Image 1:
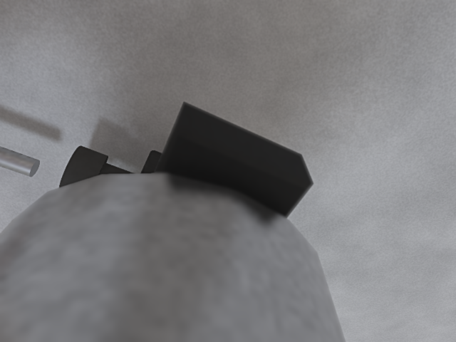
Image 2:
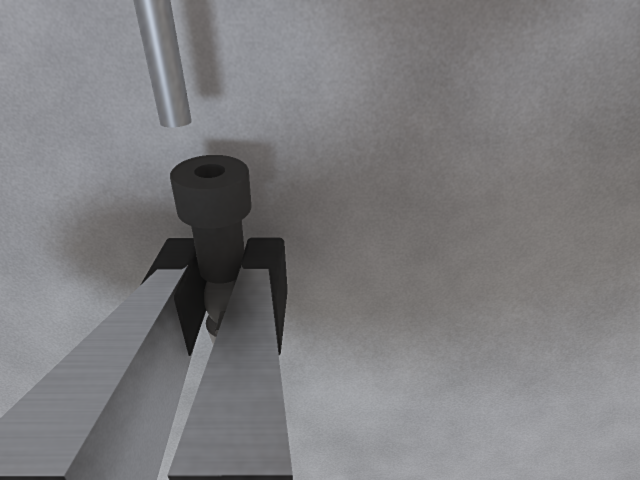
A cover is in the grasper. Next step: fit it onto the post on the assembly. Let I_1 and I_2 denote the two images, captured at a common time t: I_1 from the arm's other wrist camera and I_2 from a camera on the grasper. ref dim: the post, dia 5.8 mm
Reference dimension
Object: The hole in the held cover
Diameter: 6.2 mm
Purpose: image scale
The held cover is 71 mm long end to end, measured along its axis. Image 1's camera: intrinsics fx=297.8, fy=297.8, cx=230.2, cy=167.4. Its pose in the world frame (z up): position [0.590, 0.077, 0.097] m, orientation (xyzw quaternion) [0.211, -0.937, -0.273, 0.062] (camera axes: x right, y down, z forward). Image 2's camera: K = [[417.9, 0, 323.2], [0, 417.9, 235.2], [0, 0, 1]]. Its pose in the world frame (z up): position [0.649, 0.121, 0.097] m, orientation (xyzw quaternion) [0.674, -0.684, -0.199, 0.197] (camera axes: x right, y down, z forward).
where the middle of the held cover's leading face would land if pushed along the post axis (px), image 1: (36, 156)
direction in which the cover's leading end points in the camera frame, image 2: [0.04, -0.81, -0.59]
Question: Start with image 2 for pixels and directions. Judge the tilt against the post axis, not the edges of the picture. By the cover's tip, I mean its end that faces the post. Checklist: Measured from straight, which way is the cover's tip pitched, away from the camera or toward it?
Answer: The tip is pitched 4° toward the camera.
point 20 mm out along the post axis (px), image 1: (98, 190)
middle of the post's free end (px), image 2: (176, 122)
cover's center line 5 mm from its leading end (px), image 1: (86, 173)
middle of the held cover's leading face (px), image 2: (209, 170)
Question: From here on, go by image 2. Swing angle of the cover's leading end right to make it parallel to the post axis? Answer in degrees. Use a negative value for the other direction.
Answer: -1
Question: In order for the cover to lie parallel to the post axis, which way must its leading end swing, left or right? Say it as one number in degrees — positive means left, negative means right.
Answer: +1
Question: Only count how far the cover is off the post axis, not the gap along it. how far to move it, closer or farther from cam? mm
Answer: farther, 1.6 mm
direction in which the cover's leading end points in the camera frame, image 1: [-0.88, -0.37, -0.31]
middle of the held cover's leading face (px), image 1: (70, 168)
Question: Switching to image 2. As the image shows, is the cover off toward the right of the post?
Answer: Yes
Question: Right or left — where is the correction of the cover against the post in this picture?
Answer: Left
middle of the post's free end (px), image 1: (34, 168)
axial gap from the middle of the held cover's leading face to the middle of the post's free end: 10.0 mm
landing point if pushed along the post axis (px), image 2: (202, 122)
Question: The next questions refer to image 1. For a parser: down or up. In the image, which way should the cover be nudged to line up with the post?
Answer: down
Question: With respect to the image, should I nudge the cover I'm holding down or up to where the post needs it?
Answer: down
